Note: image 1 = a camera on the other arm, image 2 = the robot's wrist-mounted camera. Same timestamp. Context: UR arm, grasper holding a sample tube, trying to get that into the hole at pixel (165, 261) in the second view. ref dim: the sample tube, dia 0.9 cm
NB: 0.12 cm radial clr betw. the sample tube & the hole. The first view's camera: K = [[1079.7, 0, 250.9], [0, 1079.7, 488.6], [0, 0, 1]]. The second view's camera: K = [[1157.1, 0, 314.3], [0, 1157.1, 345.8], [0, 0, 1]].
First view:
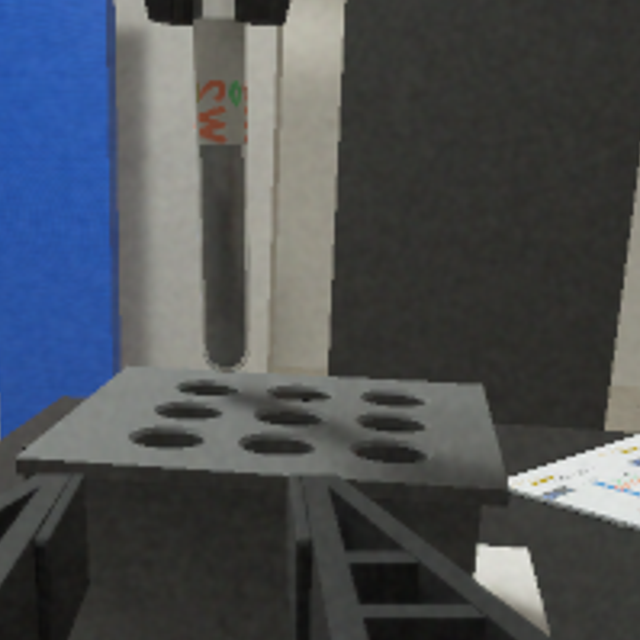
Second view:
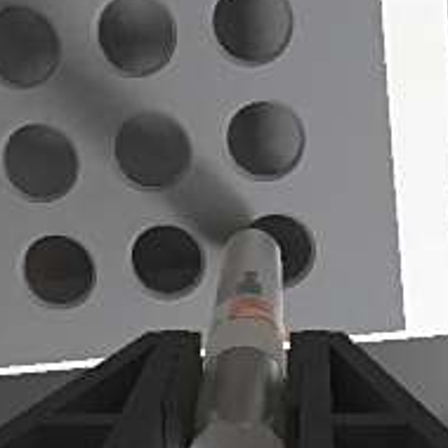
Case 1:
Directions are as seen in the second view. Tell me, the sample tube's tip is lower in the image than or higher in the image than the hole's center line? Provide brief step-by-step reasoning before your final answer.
Tip at x=251, y=251, hole at x=165, y=261
Gap along the axis ≈ 3.4 mm
Pushed straight in, it lands at x=253, y=246
Its miss has a component of 14.5 px up in the image
Scale that way ≈ 6.15 px/mm
Offset = 14.5 / 6.15 = 2.4 mm
So: Higher

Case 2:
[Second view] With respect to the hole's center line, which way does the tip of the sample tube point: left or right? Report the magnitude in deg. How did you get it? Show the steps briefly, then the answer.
Tip at x=251, y=251
50 mm back along its center line: x=245, y=354
If it were straight, that would be at x=229, y=353
The difference has a component of 16.1 px right
At about 8.73 px/mm, that's 16.1 / 8.73 = 1.8 mm
Its back end leans asin(1.8 / 50) = 2° that way, so its tip points left
So: 2° left

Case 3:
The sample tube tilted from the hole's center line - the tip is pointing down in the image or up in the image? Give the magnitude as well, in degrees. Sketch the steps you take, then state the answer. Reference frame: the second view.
Tip at x=251, y=251
50 mm back along its center line: x=245, y=354
If it were straight, that would be at x=229, y=353
The difference has a component of 0.5 px down in the image
At about 8.28 px/mm, that's 0.5 / 8.28 = 0.1 mm
Its back end leans asin(0.1 / 50) = 0° that way
So: 0°
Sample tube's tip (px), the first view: x=226, y=372
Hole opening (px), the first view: x=301, y=392
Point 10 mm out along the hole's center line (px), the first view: x=303, y=339
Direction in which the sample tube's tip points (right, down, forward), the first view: [0.01, 0.95, 0.31]
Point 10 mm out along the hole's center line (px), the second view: x=157, y=277
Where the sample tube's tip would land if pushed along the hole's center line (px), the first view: x=225, y=389
